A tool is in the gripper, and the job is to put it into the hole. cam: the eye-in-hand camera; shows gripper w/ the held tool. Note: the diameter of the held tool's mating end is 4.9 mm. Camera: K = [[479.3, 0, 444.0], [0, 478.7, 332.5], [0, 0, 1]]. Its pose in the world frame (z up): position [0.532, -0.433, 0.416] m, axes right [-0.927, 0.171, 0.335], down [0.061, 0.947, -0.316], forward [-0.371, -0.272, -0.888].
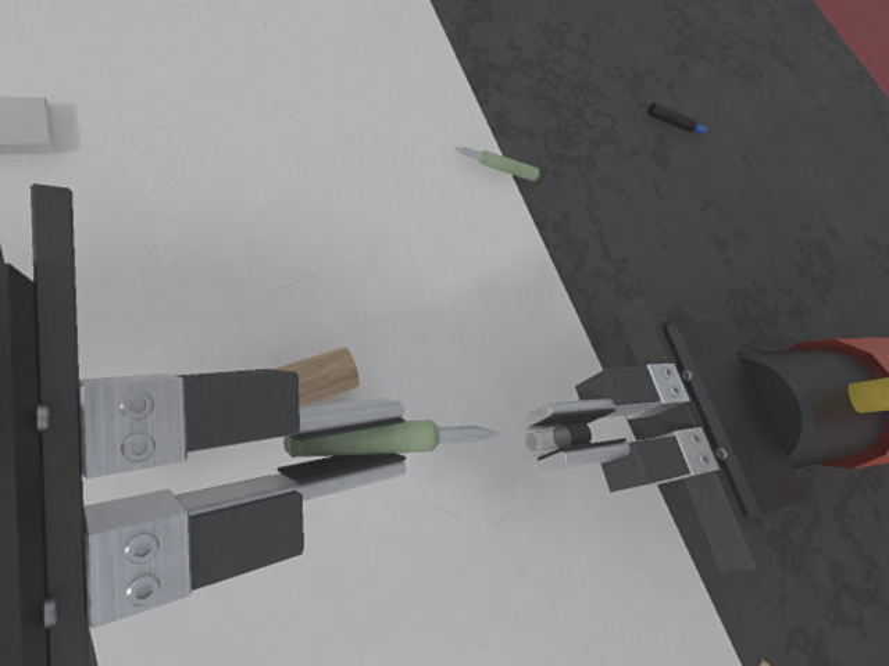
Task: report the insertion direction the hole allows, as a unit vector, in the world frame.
[-0.99, 0.00, -0.13]
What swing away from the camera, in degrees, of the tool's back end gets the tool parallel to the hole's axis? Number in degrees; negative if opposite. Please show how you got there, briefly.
If it were straight, the tool would be seen about 56° from end-on
It's seen about 74° from end-on
Its back end leans 74 - 56 = 18° away from the camera, so its leading end points towards the camera
So: -18
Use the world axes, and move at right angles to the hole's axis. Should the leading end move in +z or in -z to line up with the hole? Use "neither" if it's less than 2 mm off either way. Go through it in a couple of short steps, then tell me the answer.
Move down in the image ≈ 4.4 mm, along [0.01, 1.00, -0.05]
Move away from the camera ≈ 17.8 mm, along [0.13, -0.05, -0.99]
z: 4.4 × -0.05 + 17.8 × -0.99 = -17.8 mm
So: -z
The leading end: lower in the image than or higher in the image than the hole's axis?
Higher
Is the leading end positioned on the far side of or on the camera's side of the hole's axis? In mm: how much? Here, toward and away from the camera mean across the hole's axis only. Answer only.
Camera's side, 17.8 mm
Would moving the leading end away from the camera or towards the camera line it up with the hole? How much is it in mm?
Away, 17.8 mm
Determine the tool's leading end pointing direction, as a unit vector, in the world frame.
[-0.98, 0.12, 0.18]
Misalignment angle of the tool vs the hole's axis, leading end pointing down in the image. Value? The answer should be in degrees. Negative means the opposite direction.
6
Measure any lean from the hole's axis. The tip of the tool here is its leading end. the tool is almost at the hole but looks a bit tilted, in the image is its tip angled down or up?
its tip is angled down.
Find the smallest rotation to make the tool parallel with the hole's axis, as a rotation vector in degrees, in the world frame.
[-1, -18, 7]
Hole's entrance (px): (531, 441)
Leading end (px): (498, 433)
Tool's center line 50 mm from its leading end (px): (328, 439)
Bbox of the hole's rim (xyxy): [525, 432, 537, 451]
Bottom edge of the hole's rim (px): (533, 451)
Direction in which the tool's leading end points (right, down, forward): [0.99, 0.00, 0.17]
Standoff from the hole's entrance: 25.4 mm
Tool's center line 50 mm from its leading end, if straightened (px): (335, 457)
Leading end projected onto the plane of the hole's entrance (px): (562, 423)
